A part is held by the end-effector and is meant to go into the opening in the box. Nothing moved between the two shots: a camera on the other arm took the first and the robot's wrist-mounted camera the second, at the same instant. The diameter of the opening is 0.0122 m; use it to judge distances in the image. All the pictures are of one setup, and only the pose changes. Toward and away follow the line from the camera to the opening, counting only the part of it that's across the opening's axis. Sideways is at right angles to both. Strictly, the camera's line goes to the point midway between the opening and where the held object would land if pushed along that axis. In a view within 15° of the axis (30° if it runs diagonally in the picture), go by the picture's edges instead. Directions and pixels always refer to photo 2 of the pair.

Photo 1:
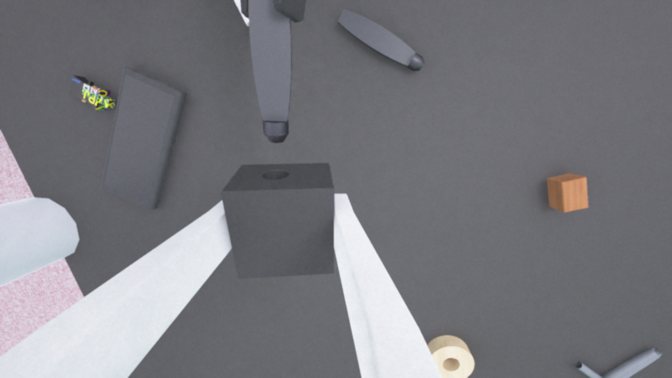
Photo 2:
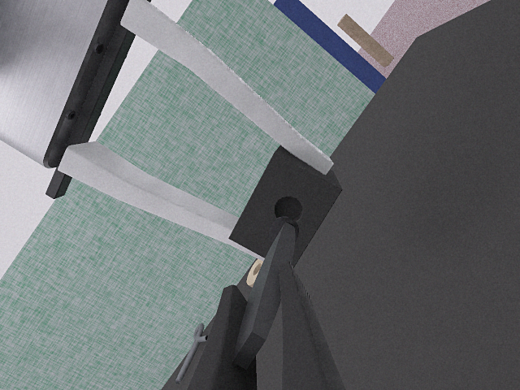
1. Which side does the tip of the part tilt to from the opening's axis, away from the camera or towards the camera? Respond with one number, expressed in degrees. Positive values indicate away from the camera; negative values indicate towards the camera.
-2
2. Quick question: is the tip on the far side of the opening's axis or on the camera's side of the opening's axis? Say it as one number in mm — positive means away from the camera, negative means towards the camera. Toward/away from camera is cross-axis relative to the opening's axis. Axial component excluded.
1.9
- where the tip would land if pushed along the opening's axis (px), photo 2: [287, 214]

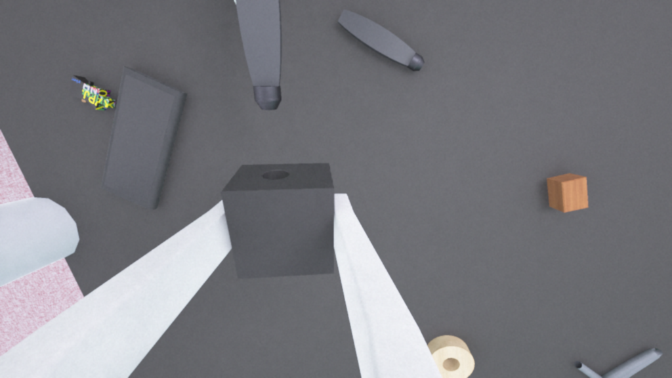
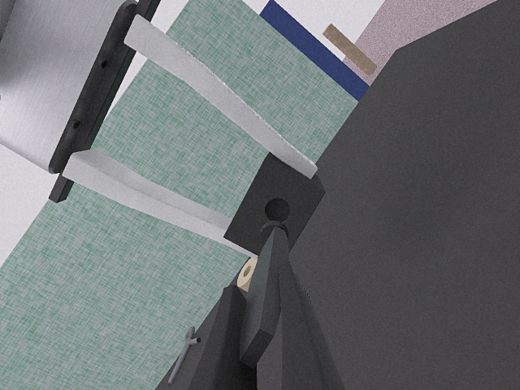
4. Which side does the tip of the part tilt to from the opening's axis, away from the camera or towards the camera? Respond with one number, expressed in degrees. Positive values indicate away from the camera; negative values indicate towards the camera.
0
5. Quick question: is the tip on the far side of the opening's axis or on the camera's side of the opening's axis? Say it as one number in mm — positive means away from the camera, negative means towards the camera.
0.0
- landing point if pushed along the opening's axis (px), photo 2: [277, 210]

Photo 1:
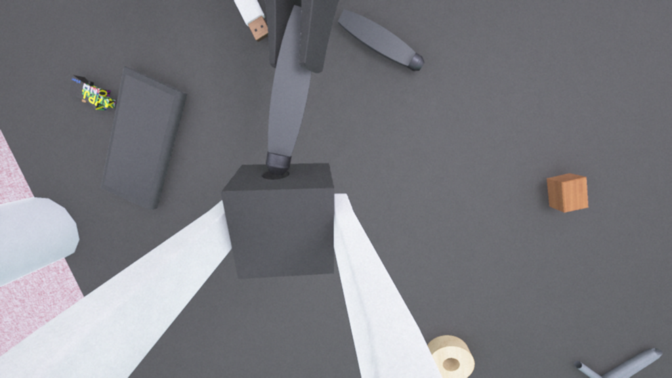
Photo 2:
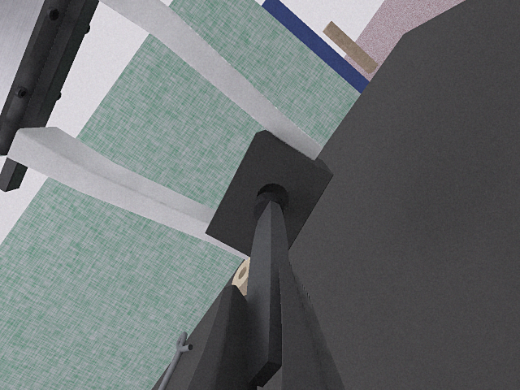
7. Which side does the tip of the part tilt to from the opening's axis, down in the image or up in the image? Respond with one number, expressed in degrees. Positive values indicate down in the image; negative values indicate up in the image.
-17
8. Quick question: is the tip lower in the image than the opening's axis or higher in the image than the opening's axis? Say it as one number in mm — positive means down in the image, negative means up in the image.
-0.1
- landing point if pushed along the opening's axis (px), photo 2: [268, 199]

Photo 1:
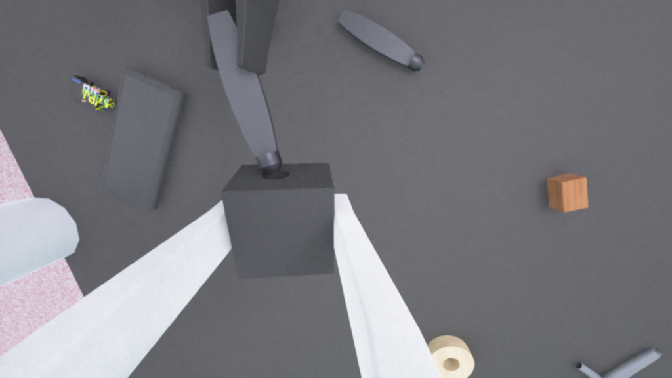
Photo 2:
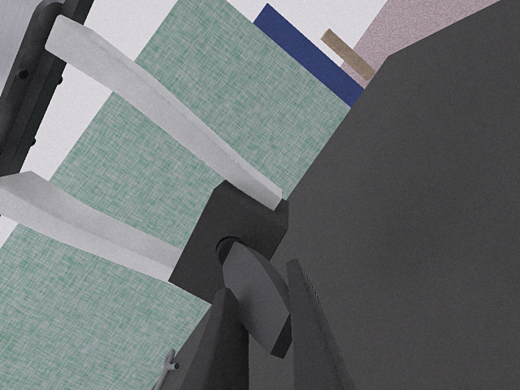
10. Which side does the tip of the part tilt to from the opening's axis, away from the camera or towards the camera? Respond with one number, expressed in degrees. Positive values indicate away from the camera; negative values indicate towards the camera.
16
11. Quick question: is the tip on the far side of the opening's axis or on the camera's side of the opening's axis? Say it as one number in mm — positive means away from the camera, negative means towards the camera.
-0.7
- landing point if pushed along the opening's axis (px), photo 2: [229, 248]

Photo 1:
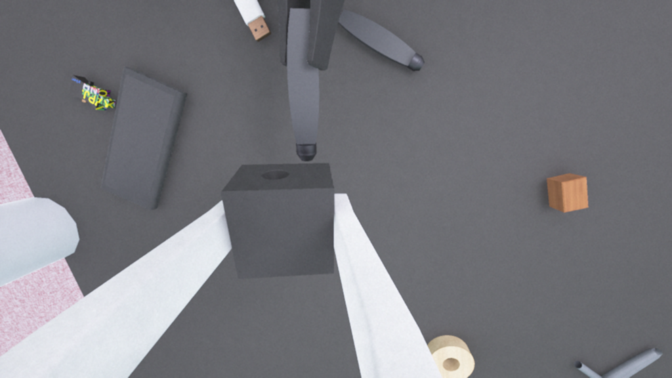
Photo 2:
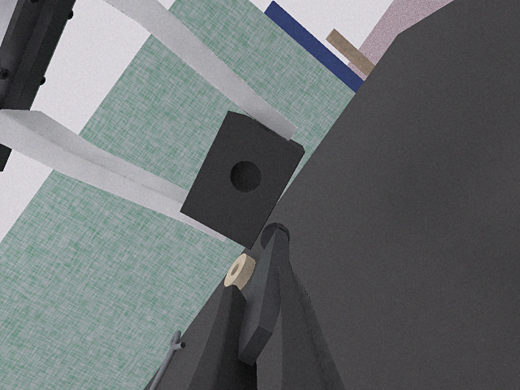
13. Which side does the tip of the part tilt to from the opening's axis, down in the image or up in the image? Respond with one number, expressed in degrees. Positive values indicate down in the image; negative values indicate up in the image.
0
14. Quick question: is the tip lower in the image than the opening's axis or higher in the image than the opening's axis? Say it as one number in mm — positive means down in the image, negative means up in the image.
22.2
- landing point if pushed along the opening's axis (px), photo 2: [276, 233]
